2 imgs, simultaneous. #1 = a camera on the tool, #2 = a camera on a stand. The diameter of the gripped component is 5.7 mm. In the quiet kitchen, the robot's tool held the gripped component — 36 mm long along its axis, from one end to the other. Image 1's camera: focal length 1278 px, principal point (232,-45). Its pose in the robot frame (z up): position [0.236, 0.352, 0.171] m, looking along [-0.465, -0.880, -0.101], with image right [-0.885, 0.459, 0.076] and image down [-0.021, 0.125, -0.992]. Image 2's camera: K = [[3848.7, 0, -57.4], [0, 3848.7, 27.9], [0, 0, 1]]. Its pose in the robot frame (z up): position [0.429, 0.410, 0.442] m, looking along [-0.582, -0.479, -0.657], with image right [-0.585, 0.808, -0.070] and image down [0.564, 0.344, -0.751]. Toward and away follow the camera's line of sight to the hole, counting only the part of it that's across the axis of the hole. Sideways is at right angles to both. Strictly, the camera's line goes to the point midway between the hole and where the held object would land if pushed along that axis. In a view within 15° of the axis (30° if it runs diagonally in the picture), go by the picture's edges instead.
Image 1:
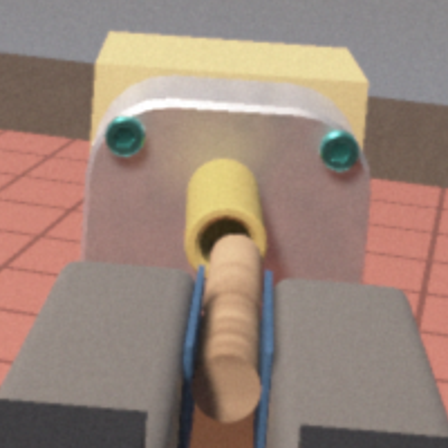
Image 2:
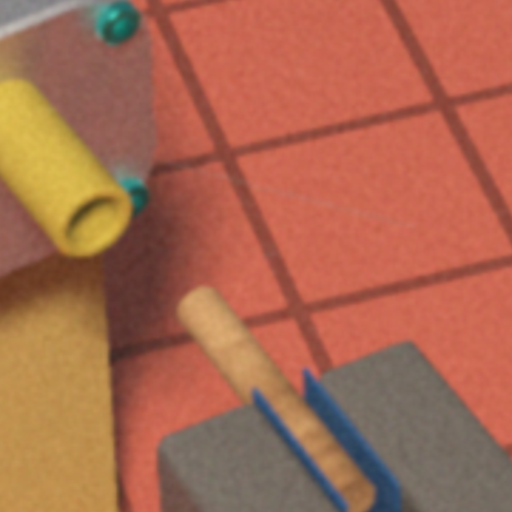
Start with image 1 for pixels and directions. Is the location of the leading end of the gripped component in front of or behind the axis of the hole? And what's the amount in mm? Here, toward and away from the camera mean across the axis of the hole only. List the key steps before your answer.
Image 1: tip at (236,260), hole at (226,246)
Image 2: tip at (198,306), hole at (95,223)
Let g be the gap along the axis, d the offset away from image 1's camera, and s the offset to the right in image 1
s ≈ 1.1 mm
In image 1 it looks 1.6 mm out along the axis: 0.32 g + 0.95 d - 0.01 s = 1.6
In image 2 it looks 15.1 mm out along the axis: 0.77 g + 0.61 d + 0.19 s = 15.1
Solving: g = 24.5 mm, d = -6.6 mm
=> in front, 6.6 mm
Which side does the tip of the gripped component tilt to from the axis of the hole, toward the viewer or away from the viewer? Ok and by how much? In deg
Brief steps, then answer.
Tip at (236,260)
30 mm back along its center line: (228,362)
If it were straight, that would be at (245,377)
The difference has a component of 15.5 px toward the viewer
At about 11.02 px/mm, that's 15.5 / 11.02 = 1.4 mm
Its rear end leans asin(1.4 / 30) = 3° that way, so its tip points away from the viewer
=> away, 3 deg
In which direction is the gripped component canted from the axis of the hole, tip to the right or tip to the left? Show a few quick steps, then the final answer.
Tip at (236,260)
30 mm back along its center line: (228,362)
If it were straight, that would be at (245,377)
The difference has a component of 16.0 px to the left
At about 11.48 px/mm, that's 16.0 / 11.48 = 1.4 mm
Its rear end leans asin(1.4 / 30) = 3° that way, so its tip points to the right
=> right
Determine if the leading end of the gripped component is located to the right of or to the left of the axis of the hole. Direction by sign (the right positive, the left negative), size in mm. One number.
1.1
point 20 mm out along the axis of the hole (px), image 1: (229,303)
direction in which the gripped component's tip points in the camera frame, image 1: [0.03, -0.06, 1.00]
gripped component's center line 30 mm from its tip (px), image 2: (326,469)
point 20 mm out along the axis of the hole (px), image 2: (179,323)
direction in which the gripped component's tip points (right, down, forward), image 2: [-0.42, -0.54, 0.73]
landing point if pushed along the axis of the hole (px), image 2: (93,182)
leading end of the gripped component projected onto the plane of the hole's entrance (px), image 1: (231,195)
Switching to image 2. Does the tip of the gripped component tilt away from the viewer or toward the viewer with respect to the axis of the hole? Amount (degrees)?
away, 3 deg
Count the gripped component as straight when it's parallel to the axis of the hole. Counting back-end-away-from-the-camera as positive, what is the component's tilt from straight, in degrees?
-3 degrees
